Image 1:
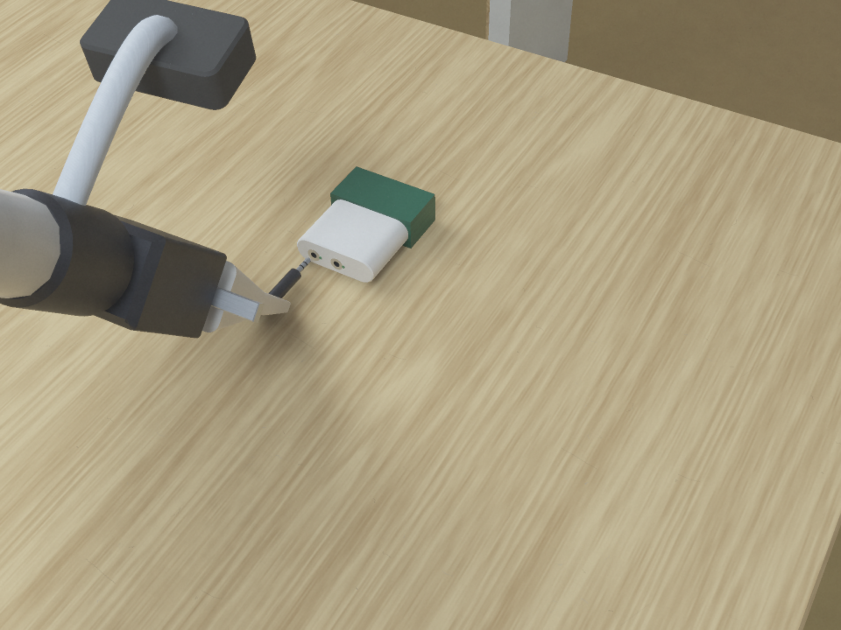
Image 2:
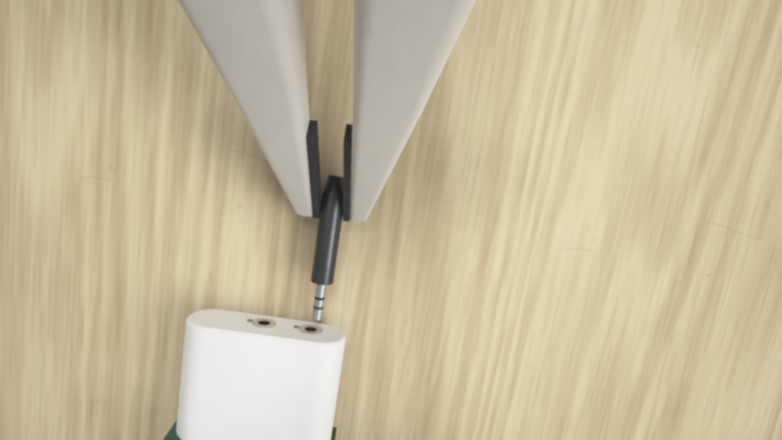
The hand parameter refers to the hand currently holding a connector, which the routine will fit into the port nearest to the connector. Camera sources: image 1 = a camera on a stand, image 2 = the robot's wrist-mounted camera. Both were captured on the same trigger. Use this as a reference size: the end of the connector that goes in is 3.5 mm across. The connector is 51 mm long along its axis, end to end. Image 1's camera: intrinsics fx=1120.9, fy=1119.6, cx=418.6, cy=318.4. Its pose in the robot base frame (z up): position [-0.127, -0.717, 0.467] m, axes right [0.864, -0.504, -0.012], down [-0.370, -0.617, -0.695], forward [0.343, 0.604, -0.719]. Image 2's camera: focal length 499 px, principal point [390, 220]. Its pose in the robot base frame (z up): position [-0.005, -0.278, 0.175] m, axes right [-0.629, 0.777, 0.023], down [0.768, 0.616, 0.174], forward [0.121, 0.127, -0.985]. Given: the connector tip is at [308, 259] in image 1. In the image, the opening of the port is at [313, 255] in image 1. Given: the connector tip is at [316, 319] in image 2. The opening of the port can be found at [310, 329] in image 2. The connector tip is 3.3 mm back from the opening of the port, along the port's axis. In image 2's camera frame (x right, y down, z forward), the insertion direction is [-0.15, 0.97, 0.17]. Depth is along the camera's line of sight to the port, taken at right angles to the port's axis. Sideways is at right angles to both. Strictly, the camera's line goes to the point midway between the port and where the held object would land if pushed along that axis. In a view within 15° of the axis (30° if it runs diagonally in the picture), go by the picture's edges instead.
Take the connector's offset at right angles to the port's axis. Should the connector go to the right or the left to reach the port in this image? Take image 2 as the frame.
The left

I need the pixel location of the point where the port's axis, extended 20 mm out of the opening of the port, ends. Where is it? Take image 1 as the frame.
[295, 275]

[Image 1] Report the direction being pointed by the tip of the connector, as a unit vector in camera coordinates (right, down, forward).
[0.49, -0.63, 0.60]

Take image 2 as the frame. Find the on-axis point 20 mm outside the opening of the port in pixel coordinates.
[318, 274]

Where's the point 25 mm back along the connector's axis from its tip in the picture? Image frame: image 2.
[326, 250]

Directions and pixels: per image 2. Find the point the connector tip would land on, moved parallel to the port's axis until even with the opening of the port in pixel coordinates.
[315, 328]

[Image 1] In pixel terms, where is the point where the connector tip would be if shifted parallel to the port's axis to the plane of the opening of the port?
[311, 256]

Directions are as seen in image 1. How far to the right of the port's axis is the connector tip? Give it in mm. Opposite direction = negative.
-0.5
